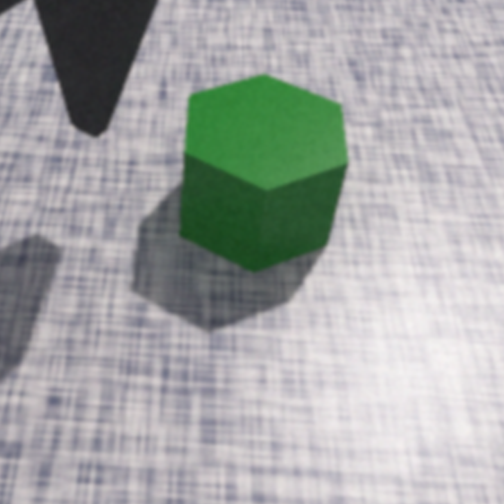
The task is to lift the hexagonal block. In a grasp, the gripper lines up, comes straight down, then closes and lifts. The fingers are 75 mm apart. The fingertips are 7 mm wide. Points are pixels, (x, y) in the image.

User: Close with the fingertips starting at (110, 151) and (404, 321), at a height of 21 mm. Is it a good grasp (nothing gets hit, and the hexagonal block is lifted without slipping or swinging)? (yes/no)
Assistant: no
